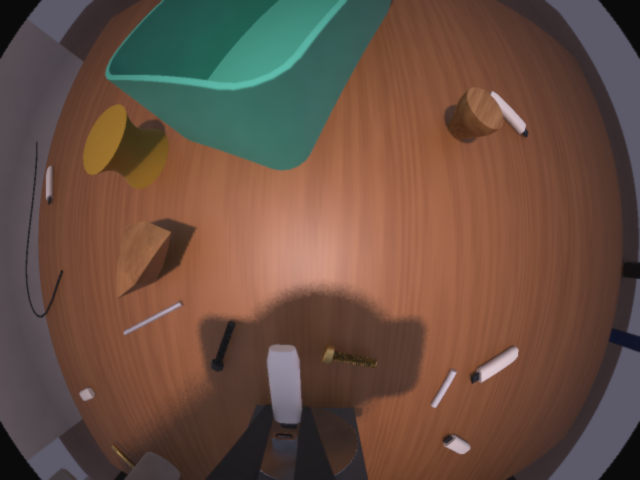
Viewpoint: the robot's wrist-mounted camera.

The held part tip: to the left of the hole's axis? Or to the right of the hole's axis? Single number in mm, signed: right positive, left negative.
3
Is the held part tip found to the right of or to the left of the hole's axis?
Right
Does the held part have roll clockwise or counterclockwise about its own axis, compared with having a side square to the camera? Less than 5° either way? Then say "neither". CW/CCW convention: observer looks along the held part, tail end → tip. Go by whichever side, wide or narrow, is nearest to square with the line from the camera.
Clockwise
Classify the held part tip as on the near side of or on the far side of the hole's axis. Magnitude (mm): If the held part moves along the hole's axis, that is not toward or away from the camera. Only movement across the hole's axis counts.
Near side, 2 mm
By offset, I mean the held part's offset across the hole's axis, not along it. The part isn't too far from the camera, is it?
No, it isn't.
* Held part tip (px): (289, 427)
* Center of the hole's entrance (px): (284, 435)
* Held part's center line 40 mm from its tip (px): (283, 365)
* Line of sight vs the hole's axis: 41°
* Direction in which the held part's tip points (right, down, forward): [0.00, 1.00, 0.01]
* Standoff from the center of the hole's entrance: 10 mm
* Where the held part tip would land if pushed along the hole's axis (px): (290, 438)
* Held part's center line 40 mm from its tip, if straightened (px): (283, 364)
